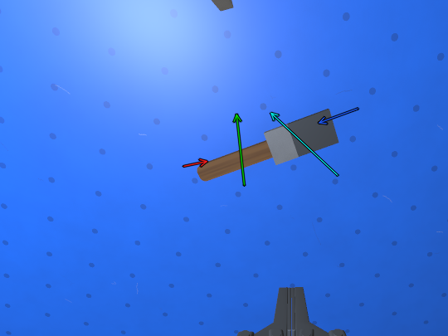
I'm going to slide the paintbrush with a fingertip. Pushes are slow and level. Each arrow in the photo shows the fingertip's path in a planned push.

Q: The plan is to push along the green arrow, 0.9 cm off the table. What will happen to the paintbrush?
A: It slides, and turns clockwise by about 45° (seen from above).
